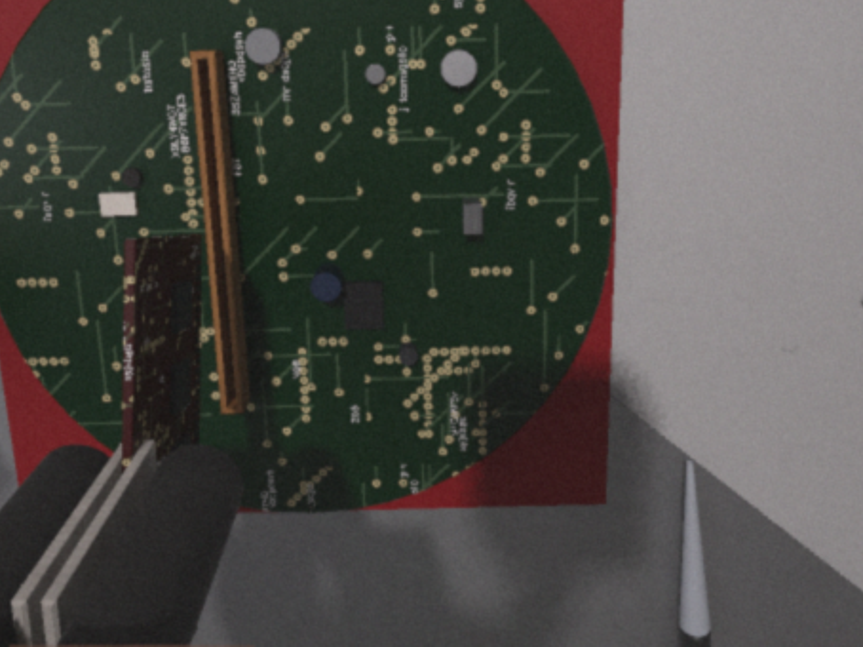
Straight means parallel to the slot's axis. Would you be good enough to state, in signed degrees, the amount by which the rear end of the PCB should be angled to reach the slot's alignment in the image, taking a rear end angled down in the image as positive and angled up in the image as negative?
+14.6°
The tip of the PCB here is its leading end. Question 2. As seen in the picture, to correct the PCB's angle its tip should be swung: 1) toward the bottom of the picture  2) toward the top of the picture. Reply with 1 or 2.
2
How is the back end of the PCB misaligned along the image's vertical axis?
Tilted up
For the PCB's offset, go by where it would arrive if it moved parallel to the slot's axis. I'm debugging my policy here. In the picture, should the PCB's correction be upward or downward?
Upward
